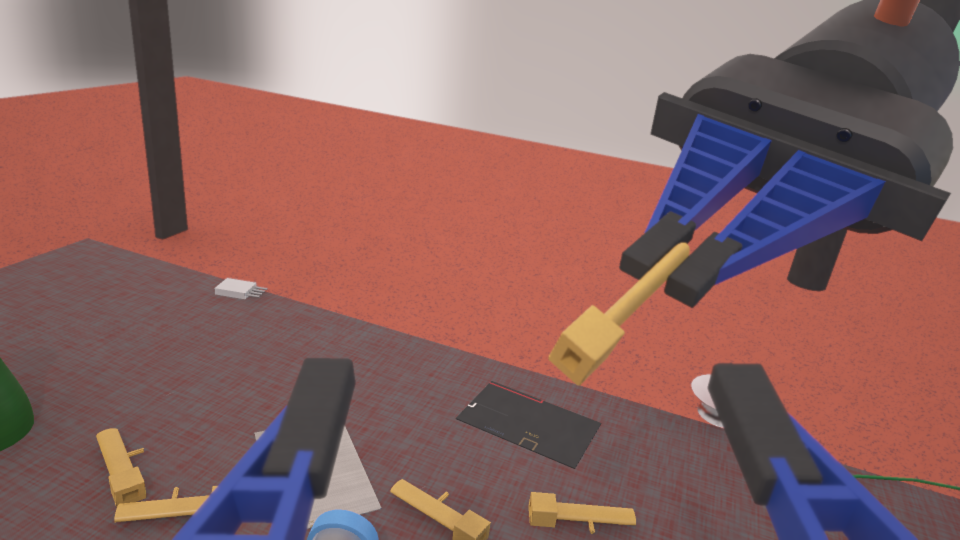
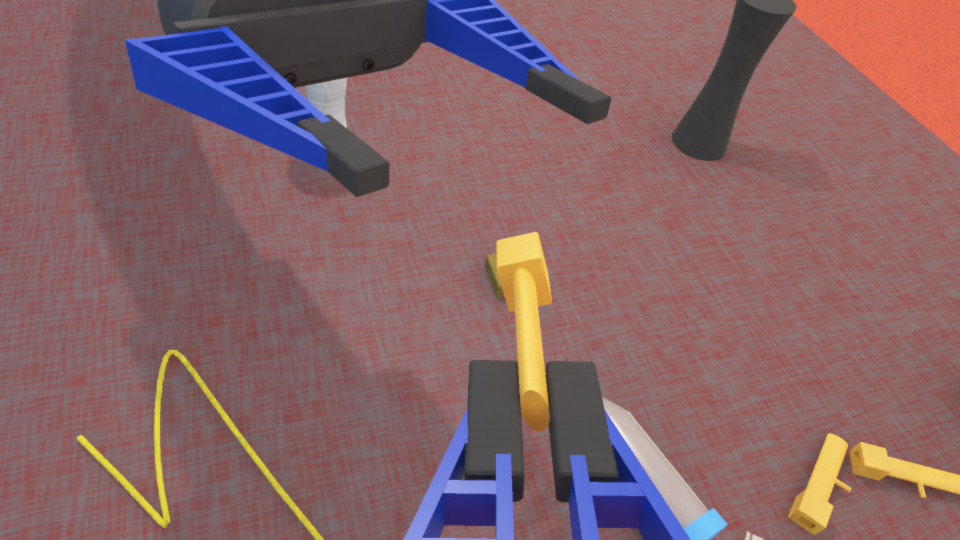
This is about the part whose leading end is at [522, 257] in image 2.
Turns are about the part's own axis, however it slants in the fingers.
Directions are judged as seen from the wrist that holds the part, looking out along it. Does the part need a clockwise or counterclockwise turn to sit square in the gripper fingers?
Clockwise

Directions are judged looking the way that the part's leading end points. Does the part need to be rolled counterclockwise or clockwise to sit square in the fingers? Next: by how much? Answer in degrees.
Clockwise, 15.0°

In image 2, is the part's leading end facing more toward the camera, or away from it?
Away
